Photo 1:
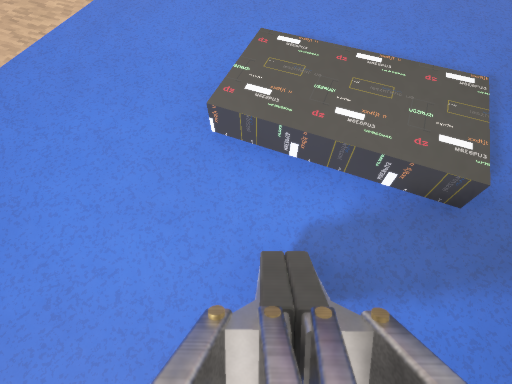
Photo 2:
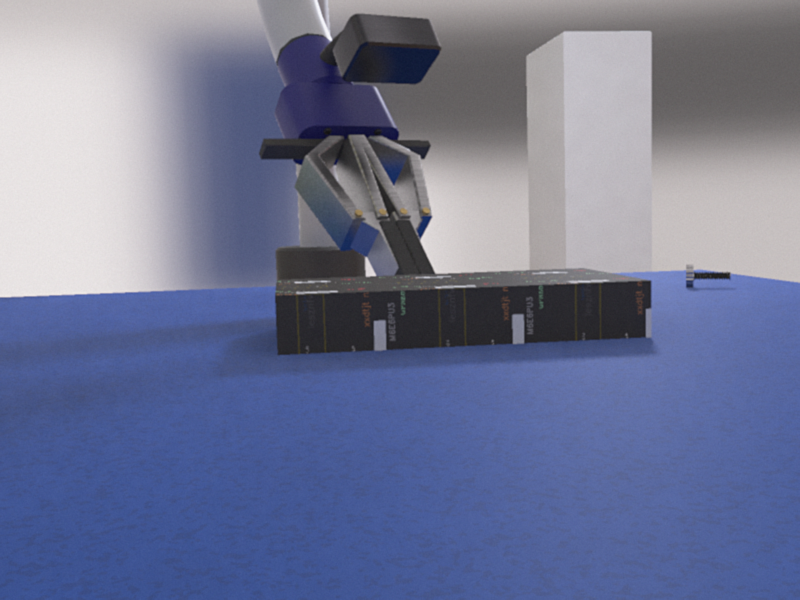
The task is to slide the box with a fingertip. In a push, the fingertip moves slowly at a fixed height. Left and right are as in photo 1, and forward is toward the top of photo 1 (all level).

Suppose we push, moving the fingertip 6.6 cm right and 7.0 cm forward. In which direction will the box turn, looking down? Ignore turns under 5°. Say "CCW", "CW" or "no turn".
CCW

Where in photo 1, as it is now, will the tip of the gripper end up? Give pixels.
(395, 151)
